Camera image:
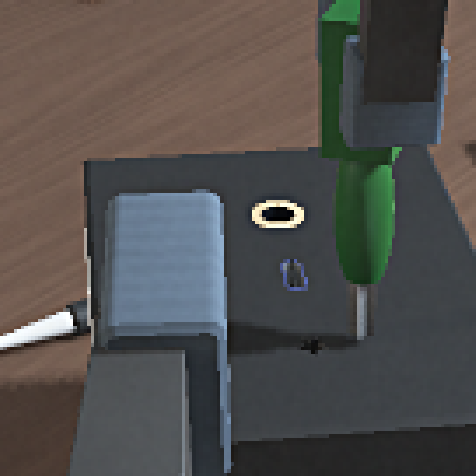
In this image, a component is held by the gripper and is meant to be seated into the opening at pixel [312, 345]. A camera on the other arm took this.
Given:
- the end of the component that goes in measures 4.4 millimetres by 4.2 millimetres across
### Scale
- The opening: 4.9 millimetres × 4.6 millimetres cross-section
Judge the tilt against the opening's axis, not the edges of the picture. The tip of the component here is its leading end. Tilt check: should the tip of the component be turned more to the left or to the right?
left
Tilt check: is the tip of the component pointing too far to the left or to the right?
right
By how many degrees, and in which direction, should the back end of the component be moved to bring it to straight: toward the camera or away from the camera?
5°, toward the camera
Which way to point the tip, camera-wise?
Away from the camera.
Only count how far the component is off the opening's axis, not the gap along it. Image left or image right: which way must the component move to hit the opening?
Image left
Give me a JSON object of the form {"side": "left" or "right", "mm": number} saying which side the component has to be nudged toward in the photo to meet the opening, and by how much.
{"side": "left", "mm": 7.8}
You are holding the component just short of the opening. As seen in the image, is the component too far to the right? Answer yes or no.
Yes
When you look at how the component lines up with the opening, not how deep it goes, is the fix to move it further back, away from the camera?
No
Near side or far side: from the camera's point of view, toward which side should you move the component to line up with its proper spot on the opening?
Near side
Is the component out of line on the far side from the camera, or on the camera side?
On the far side from the camera, 1.6 mm.
